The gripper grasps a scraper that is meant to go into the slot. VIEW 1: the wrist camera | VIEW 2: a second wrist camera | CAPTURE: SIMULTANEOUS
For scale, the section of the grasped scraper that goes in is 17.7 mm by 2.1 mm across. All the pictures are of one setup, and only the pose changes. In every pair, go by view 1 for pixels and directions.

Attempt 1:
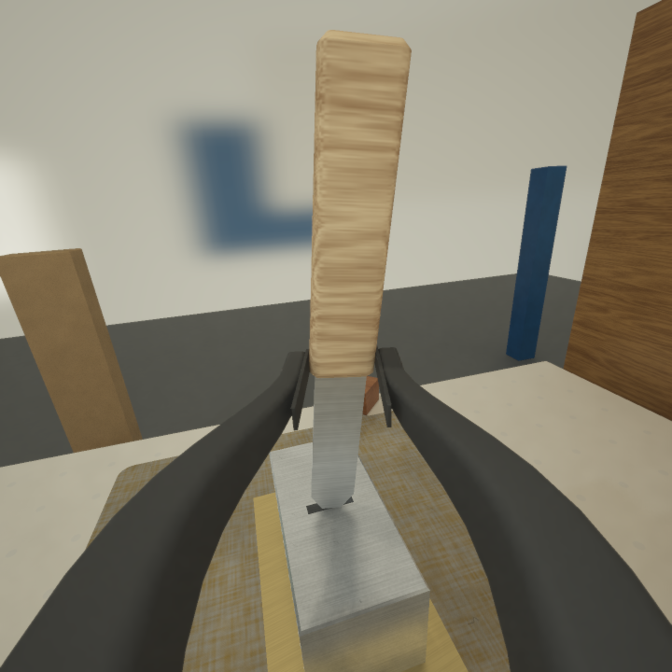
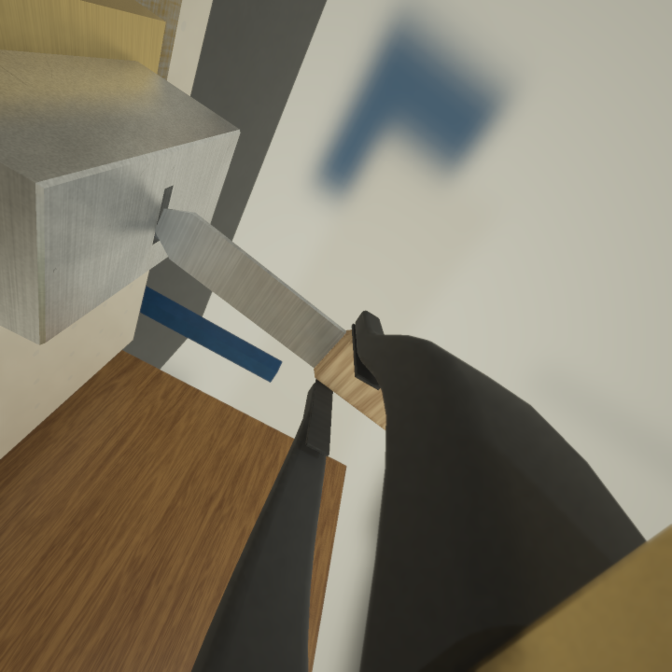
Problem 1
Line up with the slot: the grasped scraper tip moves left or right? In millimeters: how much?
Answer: 0.5 mm left
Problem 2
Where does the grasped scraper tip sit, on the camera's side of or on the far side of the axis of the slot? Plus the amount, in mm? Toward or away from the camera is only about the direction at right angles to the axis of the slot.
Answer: 2.1 mm to the camera's side
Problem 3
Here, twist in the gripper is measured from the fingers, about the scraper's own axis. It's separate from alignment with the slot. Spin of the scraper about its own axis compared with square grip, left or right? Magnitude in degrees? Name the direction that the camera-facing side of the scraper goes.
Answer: 10° right

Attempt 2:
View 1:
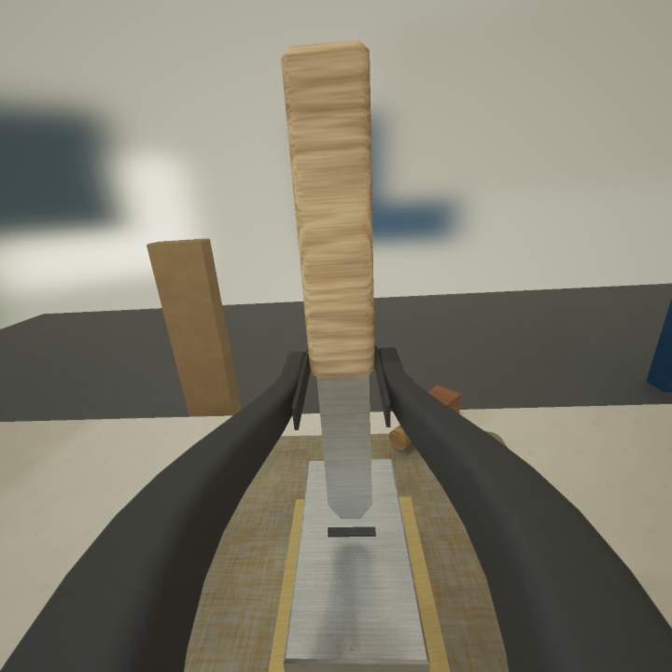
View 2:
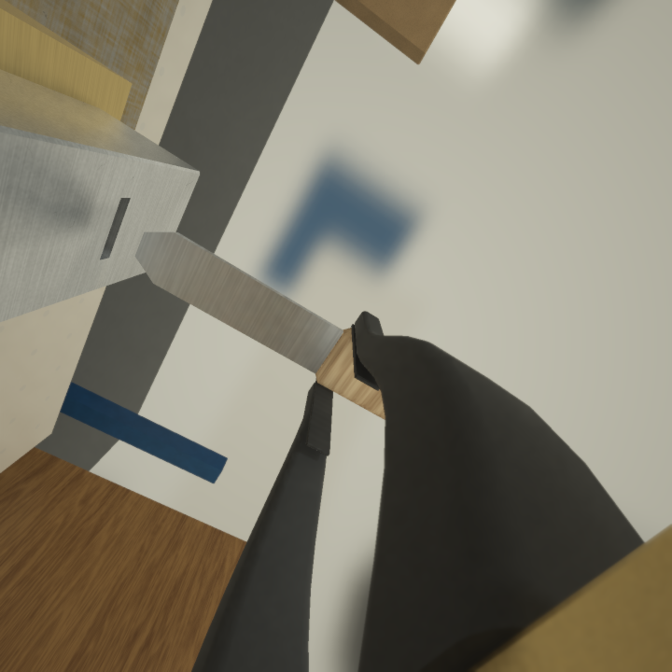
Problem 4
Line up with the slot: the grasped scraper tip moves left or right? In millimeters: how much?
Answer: 0.0 mm
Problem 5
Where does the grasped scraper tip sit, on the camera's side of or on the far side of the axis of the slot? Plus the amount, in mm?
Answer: 0.0 mm
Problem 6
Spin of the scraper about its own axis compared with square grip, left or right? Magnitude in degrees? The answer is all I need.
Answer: 0°

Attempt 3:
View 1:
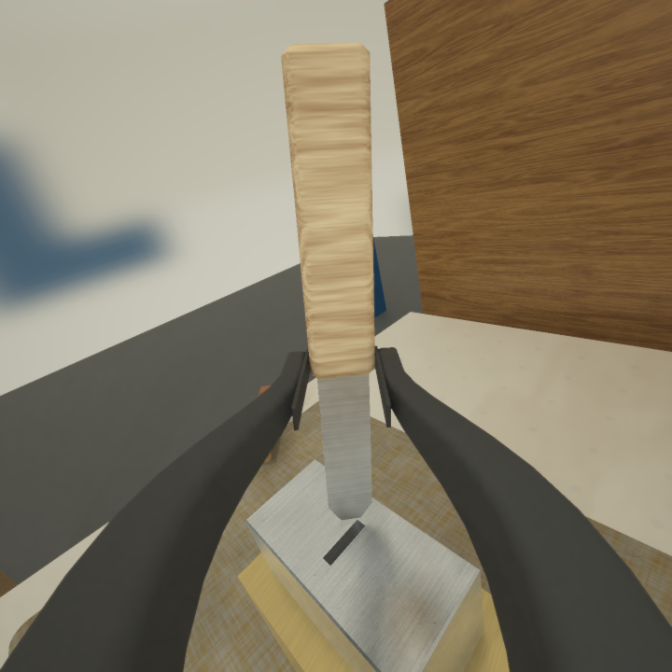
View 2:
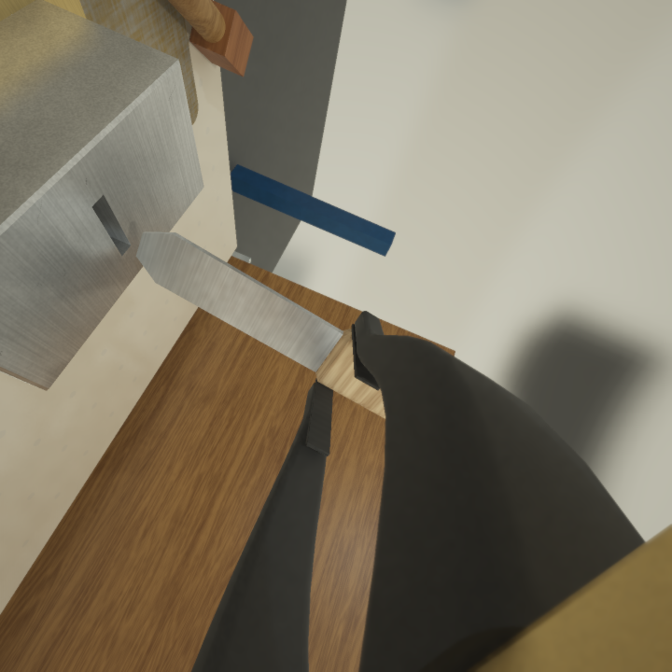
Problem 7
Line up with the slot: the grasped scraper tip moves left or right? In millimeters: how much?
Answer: 5.4 mm left
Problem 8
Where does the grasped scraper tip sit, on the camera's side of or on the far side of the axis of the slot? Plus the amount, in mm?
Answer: 5.9 mm to the far side
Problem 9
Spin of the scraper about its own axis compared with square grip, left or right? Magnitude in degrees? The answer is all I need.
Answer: 8° right

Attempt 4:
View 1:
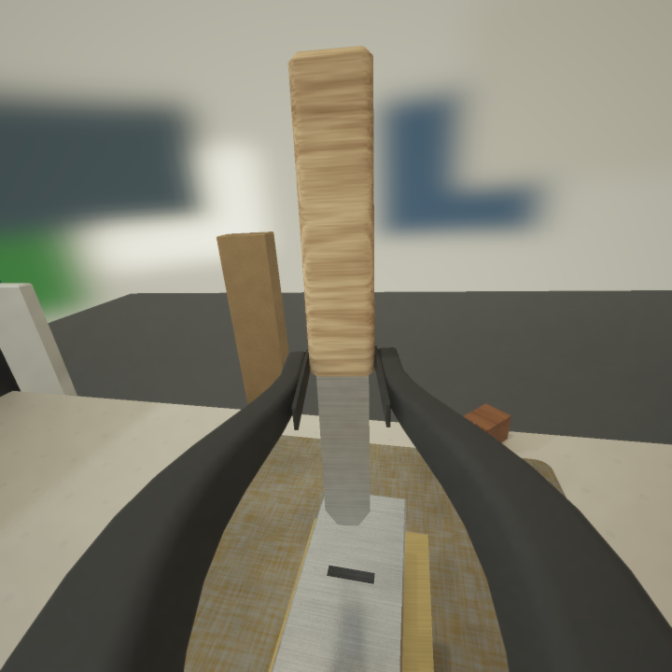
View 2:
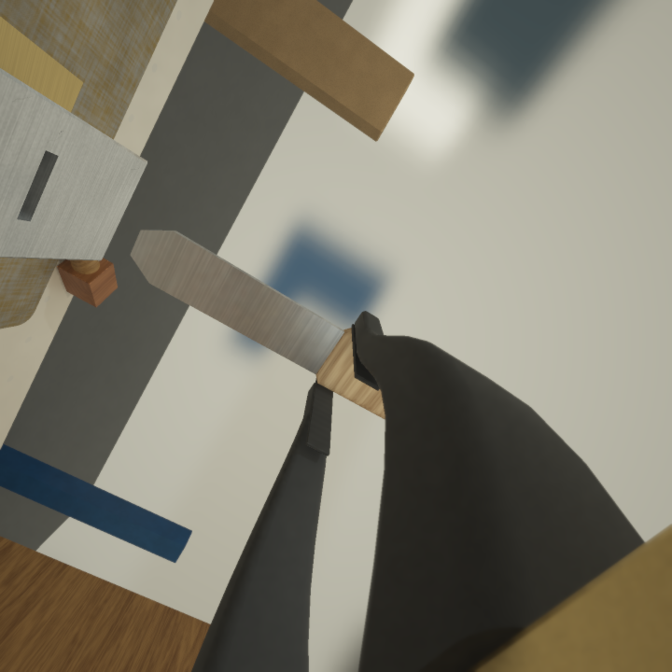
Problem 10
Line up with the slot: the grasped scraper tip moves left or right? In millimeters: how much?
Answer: 0.4 mm left
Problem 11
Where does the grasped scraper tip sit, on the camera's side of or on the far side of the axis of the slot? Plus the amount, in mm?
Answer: 1.9 mm to the far side
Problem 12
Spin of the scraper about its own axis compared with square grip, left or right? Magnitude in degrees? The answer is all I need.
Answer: 3° left

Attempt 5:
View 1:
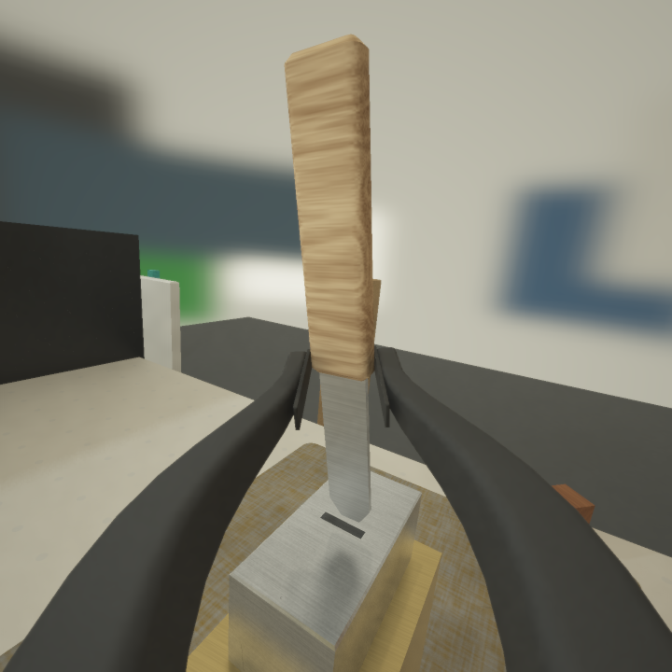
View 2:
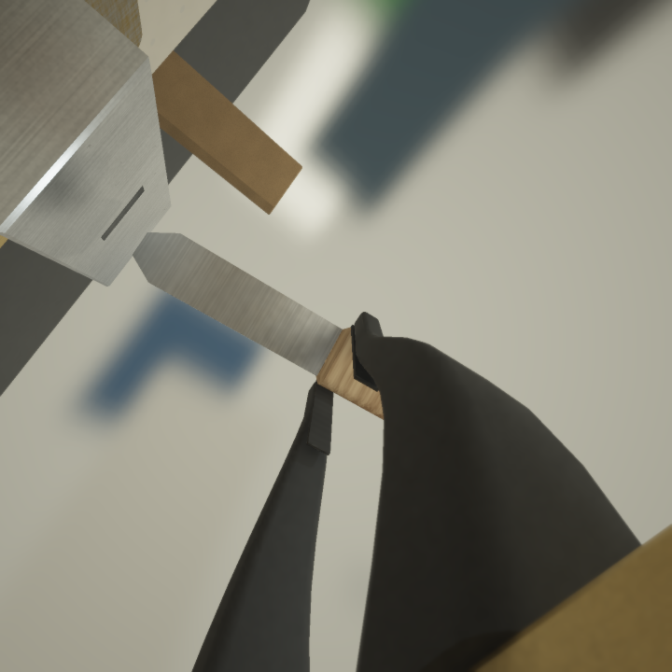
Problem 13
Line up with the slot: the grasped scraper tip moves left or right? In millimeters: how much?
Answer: 3.2 mm left
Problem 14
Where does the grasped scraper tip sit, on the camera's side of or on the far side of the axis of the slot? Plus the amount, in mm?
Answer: 6.2 mm to the camera's side
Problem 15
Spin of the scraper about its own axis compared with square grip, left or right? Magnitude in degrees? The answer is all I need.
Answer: 28° left

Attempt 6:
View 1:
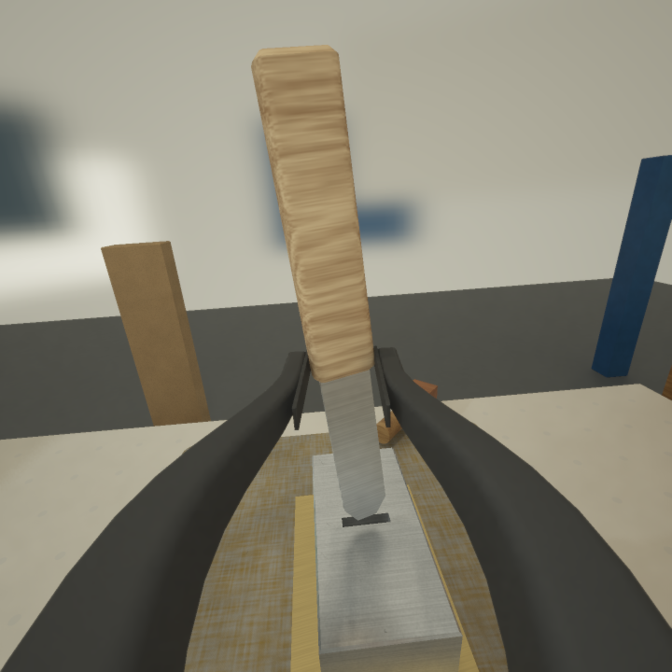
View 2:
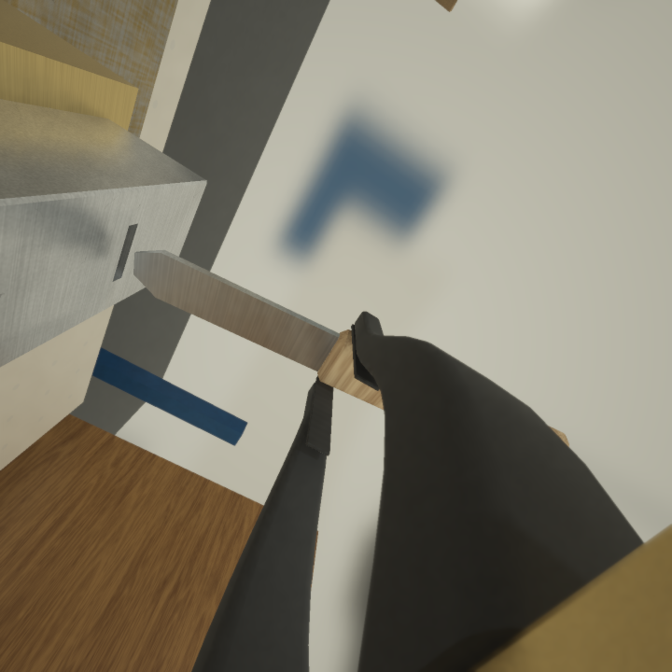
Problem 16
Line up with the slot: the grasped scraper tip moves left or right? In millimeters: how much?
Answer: 0.4 mm left
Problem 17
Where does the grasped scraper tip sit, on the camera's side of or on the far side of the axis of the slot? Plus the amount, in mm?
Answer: 2.1 mm to the camera's side
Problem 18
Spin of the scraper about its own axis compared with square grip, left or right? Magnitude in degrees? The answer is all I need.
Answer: 19° right
